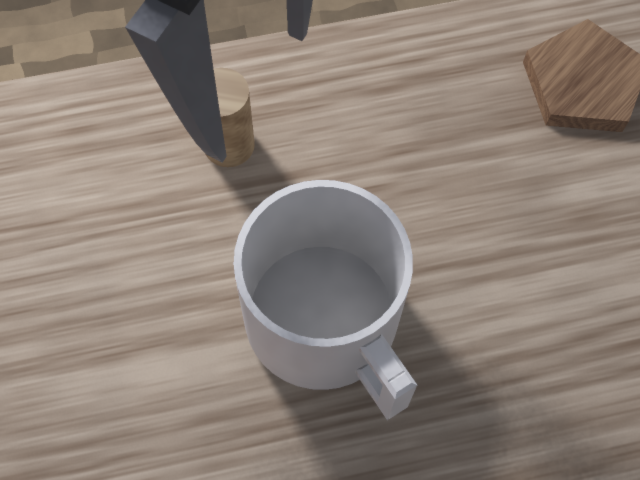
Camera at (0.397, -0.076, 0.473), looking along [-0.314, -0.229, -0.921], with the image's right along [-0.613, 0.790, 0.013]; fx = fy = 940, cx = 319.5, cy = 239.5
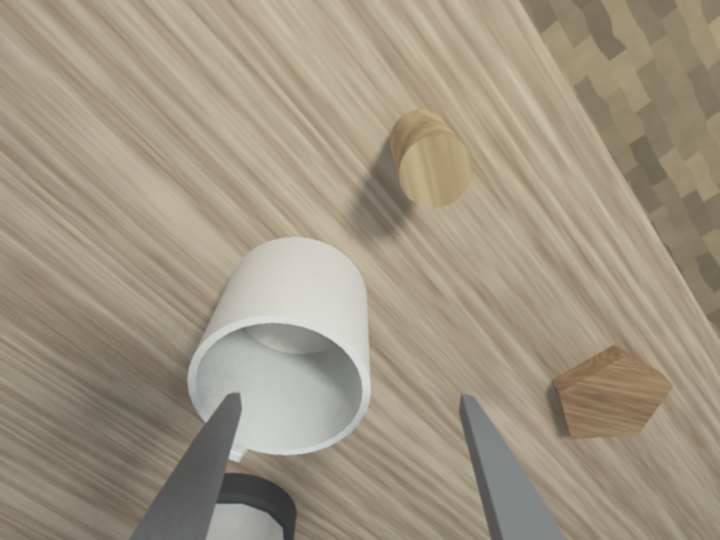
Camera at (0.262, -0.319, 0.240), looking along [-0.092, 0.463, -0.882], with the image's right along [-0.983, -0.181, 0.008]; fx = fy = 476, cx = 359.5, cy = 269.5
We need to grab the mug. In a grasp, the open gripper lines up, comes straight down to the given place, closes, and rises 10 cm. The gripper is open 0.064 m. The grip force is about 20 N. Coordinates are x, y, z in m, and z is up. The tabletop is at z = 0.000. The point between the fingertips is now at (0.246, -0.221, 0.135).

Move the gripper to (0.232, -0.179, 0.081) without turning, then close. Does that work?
No

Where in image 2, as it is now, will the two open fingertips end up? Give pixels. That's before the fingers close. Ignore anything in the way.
(292, 386) and (439, 387)
